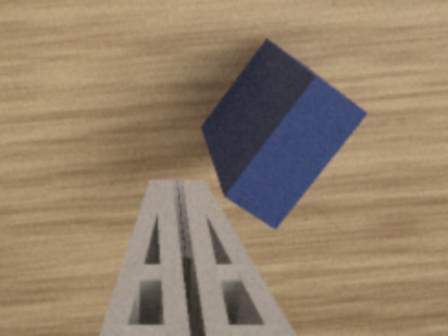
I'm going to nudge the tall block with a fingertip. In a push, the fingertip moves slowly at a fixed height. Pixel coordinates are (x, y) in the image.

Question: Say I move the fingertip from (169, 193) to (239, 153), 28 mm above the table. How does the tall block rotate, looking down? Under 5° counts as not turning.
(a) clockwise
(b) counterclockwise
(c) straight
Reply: b
